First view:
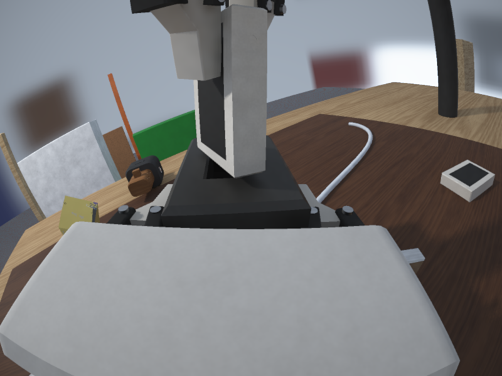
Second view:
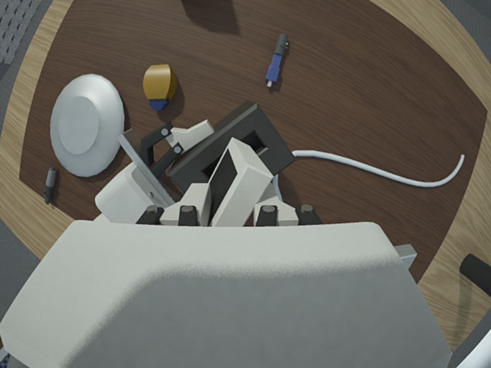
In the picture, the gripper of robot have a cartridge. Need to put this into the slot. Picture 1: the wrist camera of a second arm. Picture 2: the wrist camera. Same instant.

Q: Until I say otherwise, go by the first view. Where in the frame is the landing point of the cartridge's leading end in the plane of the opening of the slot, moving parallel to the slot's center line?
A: [226, 163]
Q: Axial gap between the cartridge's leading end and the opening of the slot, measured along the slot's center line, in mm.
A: 2.0 mm
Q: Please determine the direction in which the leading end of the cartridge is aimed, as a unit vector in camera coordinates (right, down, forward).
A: [0.00, 0.89, 0.45]
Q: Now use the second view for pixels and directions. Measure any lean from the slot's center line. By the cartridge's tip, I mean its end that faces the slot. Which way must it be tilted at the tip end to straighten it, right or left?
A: right
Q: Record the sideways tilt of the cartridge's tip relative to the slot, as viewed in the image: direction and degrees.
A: Left, 2°
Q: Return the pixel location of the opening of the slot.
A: [233, 159]
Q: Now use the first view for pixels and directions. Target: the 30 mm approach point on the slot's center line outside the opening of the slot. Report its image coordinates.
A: [221, 90]
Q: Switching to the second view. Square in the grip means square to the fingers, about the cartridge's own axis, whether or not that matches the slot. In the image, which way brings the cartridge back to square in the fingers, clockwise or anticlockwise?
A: anticlockwise
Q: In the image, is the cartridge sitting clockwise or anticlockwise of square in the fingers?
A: clockwise
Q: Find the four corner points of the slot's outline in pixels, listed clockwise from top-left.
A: [201, 171], [254, 131], [266, 148], [215, 186]
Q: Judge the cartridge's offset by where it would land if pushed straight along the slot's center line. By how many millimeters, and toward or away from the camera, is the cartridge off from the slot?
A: 4.7 mm away from the camera.
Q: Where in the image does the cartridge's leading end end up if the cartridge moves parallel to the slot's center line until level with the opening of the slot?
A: [225, 168]
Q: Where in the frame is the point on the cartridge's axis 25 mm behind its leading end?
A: [228, 183]
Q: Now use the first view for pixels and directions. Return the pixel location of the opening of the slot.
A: [224, 156]
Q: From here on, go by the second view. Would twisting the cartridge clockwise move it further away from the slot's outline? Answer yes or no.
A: No
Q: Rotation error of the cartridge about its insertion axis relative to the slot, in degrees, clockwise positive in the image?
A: -24
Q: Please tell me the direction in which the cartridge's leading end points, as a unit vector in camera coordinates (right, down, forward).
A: [-0.15, -0.36, 0.92]
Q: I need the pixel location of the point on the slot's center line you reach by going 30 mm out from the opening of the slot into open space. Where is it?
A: [238, 176]
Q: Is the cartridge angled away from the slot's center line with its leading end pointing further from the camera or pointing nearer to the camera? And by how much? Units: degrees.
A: 1 degree further
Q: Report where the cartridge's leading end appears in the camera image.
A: [225, 169]
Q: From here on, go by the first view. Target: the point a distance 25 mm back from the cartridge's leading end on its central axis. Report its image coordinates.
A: [224, 99]
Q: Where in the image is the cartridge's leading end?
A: [226, 158]
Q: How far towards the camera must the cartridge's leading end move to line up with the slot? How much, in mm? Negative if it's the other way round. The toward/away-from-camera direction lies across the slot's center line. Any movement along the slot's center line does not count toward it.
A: -8.0
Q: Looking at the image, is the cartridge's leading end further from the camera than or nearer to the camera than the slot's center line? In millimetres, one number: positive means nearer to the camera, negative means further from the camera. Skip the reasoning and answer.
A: +8.0
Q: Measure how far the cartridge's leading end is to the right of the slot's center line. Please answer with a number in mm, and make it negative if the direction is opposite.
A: +0.9
